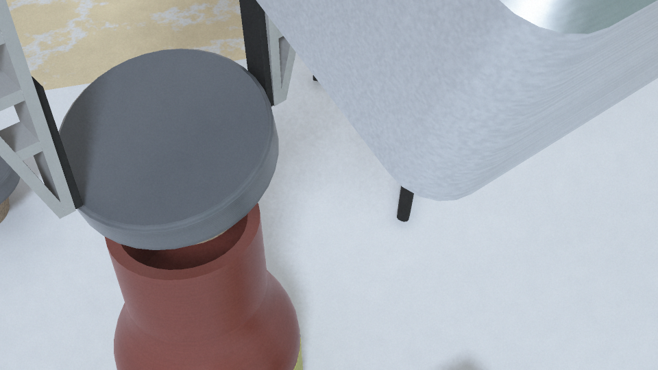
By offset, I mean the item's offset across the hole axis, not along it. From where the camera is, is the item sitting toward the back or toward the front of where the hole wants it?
front

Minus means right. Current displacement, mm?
-3.2 mm

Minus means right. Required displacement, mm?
3.2 mm

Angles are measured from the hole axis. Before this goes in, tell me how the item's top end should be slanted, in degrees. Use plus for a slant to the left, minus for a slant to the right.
-8°

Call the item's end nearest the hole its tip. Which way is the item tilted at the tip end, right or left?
Right

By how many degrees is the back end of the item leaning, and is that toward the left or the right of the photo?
8°, toward the left.

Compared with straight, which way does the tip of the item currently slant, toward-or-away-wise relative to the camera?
Away from the camera

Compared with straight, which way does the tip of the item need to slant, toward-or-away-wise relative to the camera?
Toward the camera
